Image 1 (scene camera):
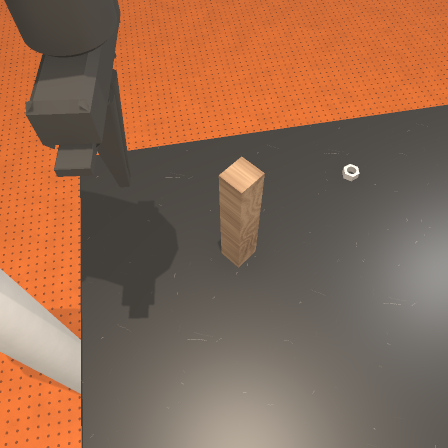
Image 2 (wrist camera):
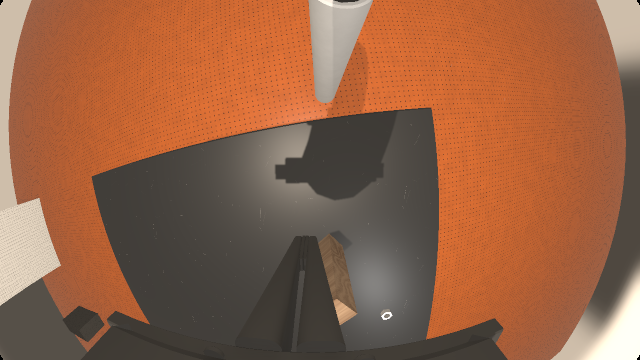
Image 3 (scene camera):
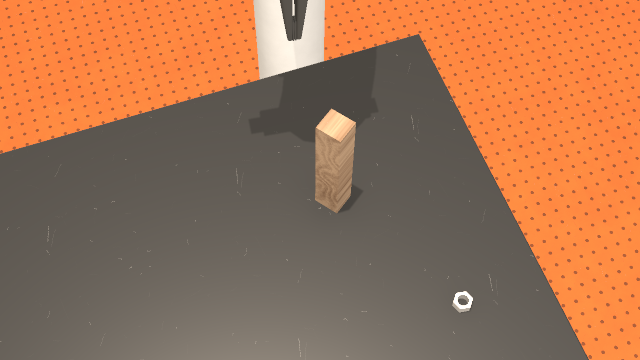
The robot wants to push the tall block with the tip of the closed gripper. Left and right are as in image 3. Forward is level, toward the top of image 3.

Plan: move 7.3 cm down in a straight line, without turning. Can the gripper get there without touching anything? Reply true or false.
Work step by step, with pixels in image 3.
Path of the gripper's tip: (294, 37) to (295, 86)
Height above the table: 15.4 cm to 8.1 cm
Nothing is in the way.
Answer: true
